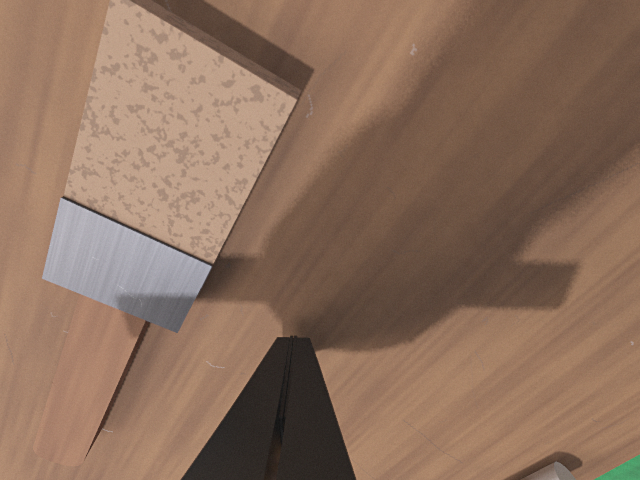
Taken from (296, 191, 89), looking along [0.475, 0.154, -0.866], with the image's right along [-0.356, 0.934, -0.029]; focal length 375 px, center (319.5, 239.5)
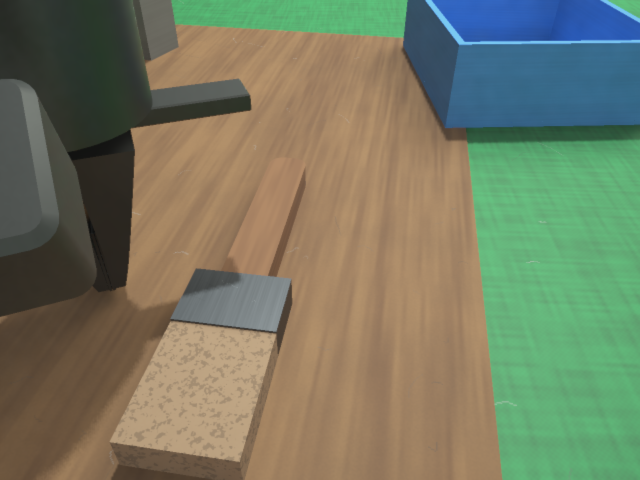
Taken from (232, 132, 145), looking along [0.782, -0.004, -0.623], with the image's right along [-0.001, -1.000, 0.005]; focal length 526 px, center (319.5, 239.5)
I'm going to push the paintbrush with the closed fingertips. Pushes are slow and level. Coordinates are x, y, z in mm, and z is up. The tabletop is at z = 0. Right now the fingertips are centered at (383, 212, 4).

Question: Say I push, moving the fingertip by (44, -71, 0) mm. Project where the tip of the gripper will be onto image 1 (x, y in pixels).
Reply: (58, 378)

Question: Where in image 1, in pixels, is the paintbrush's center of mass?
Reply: (126, 285)

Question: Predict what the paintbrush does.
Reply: It slides, and turns clockwise by about 20° (seen from above).
